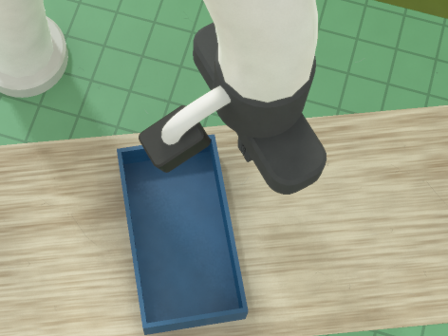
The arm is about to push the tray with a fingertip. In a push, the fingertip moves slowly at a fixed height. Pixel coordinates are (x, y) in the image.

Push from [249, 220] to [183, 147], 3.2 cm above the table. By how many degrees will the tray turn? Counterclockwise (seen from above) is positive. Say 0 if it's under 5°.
17
